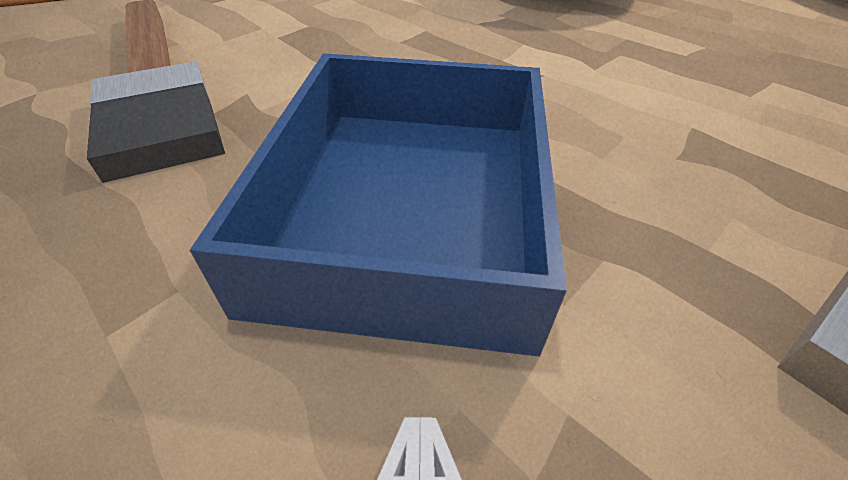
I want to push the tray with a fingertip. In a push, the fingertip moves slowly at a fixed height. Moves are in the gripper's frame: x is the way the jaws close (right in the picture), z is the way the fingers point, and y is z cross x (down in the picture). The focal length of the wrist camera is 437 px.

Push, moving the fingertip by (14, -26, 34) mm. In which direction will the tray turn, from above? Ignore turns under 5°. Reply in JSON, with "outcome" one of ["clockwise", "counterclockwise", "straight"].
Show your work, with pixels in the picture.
The push goes from (420, 427) to (467, 288).
In the picture, it goes mostly up.
The center of mass is at (409, 184). Projected to the push's height, it's at (409, 195).
The push's line passes right of the center of mass.
Pushing up, right of the center of mass, turns it counterclockwise.
Answer: {"outcome": "counterclockwise"}
